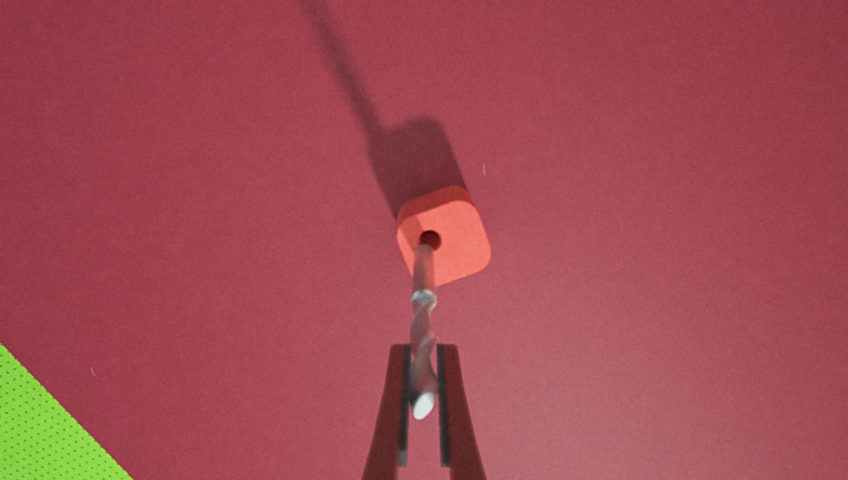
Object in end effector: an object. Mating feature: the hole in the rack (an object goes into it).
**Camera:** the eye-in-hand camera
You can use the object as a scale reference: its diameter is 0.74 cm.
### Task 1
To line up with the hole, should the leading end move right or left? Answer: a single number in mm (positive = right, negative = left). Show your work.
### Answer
Leading end at (424,252), hole at (430,240)
Gap along the axis ≈ 0.3 mm
Pushed straight in, it lands at (423,252)
Its miss has a component of 7.4 px left
Scale that way ≈ 2.77 px/mm
Offset = 7.4 / 2.77 = 2.7 mm
Final answer: +2.7

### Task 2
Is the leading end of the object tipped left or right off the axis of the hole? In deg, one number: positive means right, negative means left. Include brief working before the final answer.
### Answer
Leading end at (424,252)
50 mm back along its center line: (424,329)
If it were straight, that would be at (430,321)
The difference has a component of 7.3 px left
At about 3.8 px/mm, that's 7.3 / 3.8 = 1.9 mm
Its back end leans asin(1.9 / 50) = 2° that way, so its leading end points right
Final answer: +2

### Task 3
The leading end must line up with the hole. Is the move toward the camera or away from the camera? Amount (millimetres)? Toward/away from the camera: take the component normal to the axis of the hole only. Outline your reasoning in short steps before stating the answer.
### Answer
Leading end at (424,252), hole at (430,240)
Gap along the axis ≈ 0.3 mm
Pushed straight in, it lands at (423,252)
Its miss has a component of 11.3 px away from the camera
Scale that way ≈ 2.6 px/mm
Offset = 11.3 / 2.6 = 4.3 mm
Final answer: Toward, 4.3 mm

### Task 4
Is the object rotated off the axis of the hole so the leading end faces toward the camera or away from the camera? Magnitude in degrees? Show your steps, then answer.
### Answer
If it were straight, the object would be seen about 21° from end-on
It's seen about 24° from end-on
Its back end leans 24 - 21 = 3° away from the camera, so its leading end points toward the camera
Final answer: Toward, 3°
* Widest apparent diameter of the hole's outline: 22 px
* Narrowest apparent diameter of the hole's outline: 21 px
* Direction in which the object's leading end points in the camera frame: [0.00, -0.38, 0.92]
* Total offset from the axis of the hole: 5.1 mm
